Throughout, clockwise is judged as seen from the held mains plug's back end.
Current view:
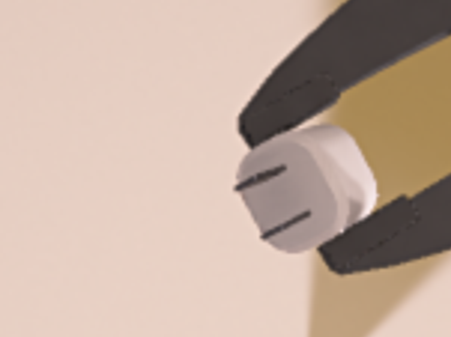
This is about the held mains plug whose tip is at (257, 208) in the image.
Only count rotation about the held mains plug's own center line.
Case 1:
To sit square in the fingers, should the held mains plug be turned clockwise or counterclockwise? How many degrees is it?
5° clockwise
